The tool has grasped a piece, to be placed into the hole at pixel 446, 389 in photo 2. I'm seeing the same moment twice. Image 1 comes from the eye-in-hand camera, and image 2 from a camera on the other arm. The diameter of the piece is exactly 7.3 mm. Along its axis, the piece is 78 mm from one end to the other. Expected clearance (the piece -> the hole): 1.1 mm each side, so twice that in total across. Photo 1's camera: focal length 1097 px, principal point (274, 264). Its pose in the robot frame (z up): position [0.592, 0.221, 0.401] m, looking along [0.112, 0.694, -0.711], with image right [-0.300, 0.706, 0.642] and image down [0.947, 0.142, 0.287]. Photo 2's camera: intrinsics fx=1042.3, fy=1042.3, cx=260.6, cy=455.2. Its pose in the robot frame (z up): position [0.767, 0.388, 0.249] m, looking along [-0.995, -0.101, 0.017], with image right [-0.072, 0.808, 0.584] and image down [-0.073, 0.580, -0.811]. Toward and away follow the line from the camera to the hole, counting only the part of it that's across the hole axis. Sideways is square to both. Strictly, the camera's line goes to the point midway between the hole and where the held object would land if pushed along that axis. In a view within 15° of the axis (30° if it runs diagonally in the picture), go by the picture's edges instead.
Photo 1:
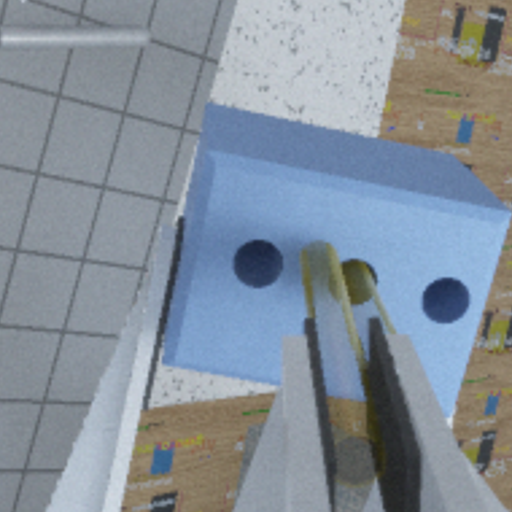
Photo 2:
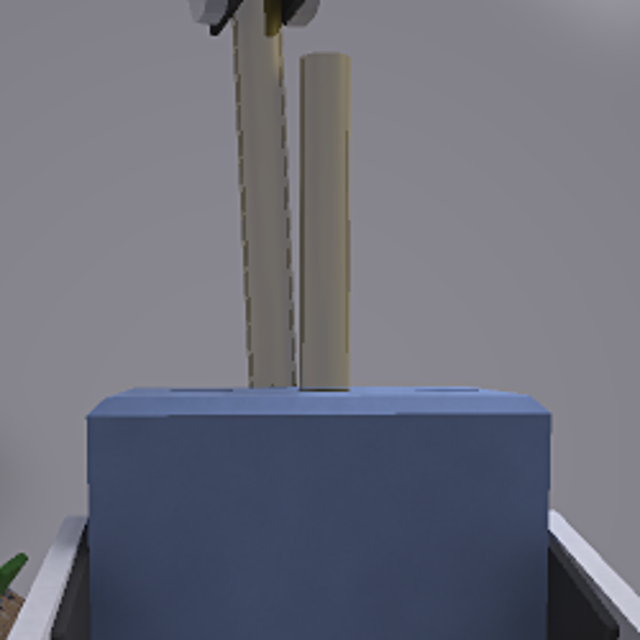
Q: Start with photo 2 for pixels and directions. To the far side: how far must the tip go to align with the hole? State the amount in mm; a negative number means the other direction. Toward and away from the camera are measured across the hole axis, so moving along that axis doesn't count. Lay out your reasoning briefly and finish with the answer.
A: Photo 2: tip at (273, 386), hole at (446, 389)
Photo 1: tip at (318, 258), hole at (445, 300)
Let g be the gap along the axis, d the offset away from photo 2's camera, and s the offset to the right in photo 2
s ≈ -25.9 mm
In photo 2 it looks 0.4 mm out along the axis: 1.0 g + 0.03 d = 0.4
In photo 1 it looks -15.9 mm across the axis (right is positive): 0.78 d + 0.62 s = -15.9
Solving: g = 0.4 mm, d = 0.2 mm
Final answer: -0.2

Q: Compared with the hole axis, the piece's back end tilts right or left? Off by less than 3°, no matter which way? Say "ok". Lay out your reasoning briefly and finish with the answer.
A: Tip at (273, 386)
50 mm back along its center line: (258, 44)
If it were straight, that would be at (272, 45)
The difference has a component of 13.6 px left
At about 6.81 px/mm, that's 13.6 / 6.81 = 2.0 mm
Its back end leans asin(2.0 / 50) = 2° that way, so its tip points right
Final answer: ok

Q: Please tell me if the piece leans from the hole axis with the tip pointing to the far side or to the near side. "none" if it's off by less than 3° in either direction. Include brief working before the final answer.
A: Tip at (273, 386)
50 mm back along its center line: (258, 44)
If it were straight, that would be at (272, 45)
The difference has a component of 1.7 px to the near side
At about 2.1 px/mm, that's 1.7 / 2.1 = 0.8 mm
Its back end leans asin(0.8 / 50) = 1° that way, so its tip points to the far side
Final answer: none
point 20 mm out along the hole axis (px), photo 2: (448, 253)
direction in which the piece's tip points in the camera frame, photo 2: [0.05, 0.99, 0.11]
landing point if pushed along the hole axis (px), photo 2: (273, 389)
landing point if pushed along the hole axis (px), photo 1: (318, 258)

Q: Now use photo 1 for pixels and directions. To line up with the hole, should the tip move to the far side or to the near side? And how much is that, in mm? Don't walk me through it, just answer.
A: 18.7 mm to the far side

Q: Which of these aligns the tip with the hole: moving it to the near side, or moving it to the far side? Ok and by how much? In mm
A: 18.7 mm to the far side

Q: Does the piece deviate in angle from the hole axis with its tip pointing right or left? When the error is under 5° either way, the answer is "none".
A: none
